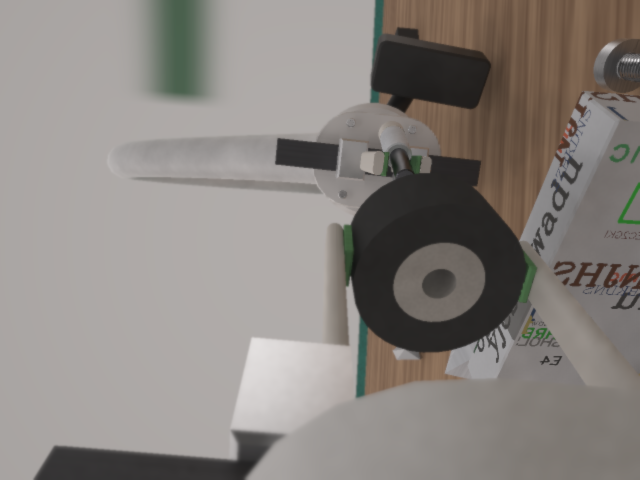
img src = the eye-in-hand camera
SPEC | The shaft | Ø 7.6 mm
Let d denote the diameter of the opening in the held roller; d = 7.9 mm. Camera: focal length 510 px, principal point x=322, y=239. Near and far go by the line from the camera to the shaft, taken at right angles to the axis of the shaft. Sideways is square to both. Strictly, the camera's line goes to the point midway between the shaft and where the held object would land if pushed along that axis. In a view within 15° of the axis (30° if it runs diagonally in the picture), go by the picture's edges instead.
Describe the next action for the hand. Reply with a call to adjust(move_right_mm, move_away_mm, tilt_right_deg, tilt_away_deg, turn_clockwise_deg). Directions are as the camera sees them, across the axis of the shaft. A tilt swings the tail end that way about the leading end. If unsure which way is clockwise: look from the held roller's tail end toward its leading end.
adjust(1.4, 7.7, -4, 1, 0)
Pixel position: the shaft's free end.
x=405, y=178
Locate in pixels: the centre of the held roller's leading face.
x=420, y=242
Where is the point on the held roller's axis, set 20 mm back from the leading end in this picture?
x=438, y=281
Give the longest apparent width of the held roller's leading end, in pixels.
151 px
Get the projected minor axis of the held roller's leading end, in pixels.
129 px
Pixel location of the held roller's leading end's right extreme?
x=493, y=218
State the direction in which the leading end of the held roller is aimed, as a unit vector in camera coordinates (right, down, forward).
[-0.03, -0.44, 0.89]
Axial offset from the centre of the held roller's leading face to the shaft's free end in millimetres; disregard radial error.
61.1 mm
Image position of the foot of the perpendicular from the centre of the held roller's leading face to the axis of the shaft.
x=432, y=264
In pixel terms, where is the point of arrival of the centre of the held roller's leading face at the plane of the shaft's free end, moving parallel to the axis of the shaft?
x=396, y=161
